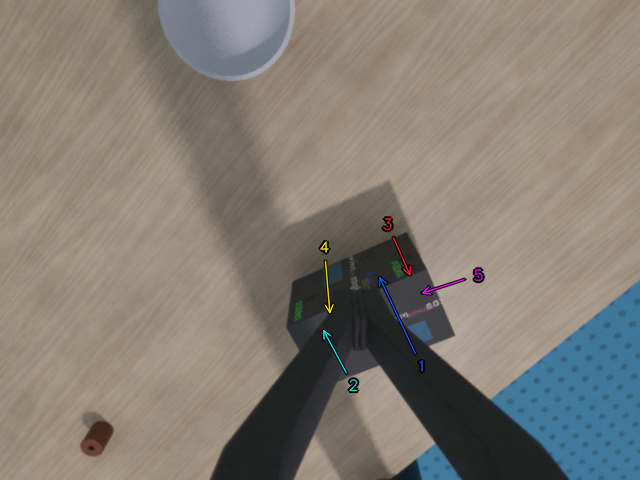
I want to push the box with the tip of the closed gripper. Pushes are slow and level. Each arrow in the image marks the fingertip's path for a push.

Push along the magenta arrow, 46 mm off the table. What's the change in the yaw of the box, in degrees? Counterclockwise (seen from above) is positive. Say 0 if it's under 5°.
0
